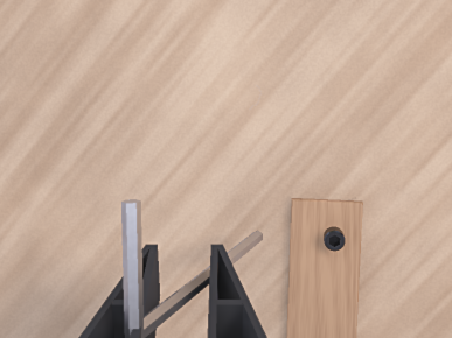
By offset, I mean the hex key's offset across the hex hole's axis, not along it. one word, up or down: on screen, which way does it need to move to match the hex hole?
down
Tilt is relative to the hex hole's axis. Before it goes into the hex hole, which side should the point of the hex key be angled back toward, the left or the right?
It should be angled back toward the left.
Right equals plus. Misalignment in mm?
-24.4 mm
